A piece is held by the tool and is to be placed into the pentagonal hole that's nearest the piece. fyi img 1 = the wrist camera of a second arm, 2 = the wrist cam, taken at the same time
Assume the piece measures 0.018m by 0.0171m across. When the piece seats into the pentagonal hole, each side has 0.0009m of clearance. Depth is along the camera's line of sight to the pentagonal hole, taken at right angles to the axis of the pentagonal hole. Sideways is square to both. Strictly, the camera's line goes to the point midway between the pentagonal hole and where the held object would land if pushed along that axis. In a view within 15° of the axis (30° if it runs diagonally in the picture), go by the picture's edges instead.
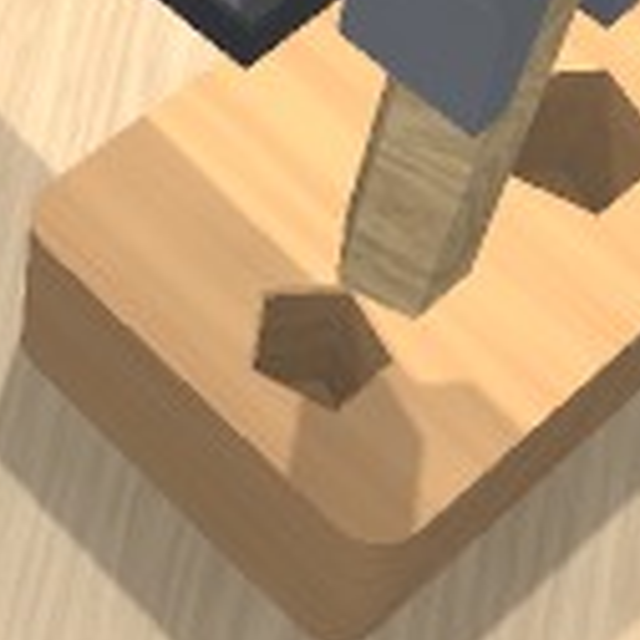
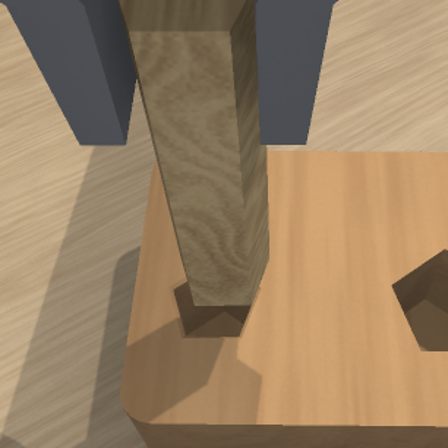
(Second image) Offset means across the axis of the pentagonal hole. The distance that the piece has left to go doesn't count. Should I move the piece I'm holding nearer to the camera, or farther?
I should move it farther.
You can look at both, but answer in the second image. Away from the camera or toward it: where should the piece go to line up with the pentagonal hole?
Away from it
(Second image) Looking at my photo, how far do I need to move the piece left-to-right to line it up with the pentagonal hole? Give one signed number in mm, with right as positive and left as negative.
-3.3 mm
